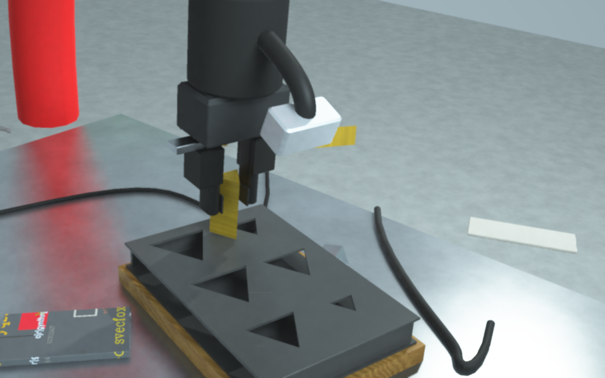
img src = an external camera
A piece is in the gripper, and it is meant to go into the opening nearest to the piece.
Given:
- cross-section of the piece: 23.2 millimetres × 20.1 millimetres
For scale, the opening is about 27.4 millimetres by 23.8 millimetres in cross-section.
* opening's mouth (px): (246, 226)
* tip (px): (226, 231)
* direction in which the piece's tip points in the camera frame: [-0.09, 0.87, 0.48]
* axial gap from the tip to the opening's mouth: 1 mm
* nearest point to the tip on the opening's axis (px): (246, 225)
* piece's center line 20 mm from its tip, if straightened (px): (227, 208)
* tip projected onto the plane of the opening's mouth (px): (226, 232)
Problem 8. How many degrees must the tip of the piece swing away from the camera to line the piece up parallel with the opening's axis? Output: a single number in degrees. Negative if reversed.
-3
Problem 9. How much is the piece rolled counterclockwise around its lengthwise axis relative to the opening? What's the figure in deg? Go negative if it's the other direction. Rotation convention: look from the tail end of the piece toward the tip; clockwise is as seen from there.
2
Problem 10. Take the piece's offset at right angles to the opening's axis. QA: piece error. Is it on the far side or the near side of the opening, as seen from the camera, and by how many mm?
Near side, 11 mm
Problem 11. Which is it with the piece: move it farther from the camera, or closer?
Move it farther from the camera, 11 mm.
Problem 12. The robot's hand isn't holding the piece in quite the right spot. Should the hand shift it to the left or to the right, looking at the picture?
It should shift it to the right.
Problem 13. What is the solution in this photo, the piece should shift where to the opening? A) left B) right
B
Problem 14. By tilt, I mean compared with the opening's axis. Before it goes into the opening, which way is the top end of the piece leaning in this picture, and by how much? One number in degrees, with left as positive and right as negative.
-2°
